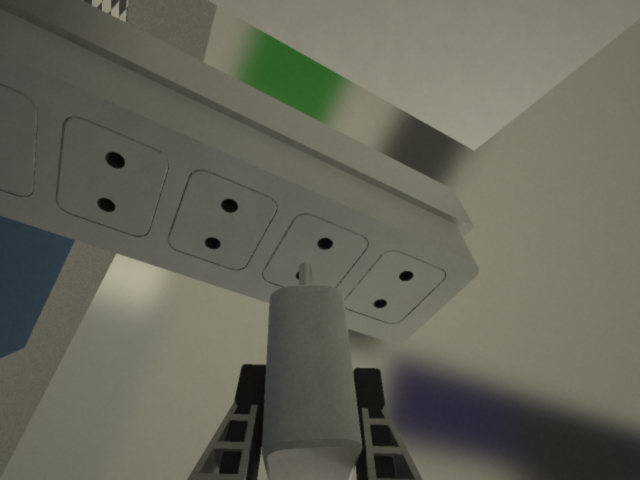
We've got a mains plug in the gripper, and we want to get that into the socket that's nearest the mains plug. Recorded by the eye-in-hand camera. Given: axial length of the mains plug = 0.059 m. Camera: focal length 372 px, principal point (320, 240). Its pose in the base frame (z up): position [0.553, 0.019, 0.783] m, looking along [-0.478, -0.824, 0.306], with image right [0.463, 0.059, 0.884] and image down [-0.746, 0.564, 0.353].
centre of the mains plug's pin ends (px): (305, 283)
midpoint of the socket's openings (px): (313, 260)
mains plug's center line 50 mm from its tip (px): (310, 433)
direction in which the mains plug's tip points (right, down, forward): [-0.05, -0.70, 0.71]
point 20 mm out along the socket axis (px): (313, 298)
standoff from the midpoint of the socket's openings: 14.6 mm
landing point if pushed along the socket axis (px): (305, 256)

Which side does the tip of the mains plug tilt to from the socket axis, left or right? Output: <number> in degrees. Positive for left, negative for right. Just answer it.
2

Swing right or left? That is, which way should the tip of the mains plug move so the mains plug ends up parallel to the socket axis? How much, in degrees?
right, 2°

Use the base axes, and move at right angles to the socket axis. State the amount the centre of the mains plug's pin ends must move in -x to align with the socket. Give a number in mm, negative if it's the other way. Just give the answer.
0.6

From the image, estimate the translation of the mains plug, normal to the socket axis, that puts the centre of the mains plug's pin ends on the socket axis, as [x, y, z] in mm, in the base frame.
[-0.6, -0.1, 3.8]

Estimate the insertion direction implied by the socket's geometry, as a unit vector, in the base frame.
[0.09, -1.00, 0.00]

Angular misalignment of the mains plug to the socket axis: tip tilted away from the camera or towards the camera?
towards

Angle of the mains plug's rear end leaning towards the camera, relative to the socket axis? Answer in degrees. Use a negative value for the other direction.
-5

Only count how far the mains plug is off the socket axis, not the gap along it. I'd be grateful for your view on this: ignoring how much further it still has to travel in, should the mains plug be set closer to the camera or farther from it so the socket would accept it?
farther

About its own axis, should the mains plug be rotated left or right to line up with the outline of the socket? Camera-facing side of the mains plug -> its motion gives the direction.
right

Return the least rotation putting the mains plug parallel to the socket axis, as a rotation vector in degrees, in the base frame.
[-4, 0, -4]
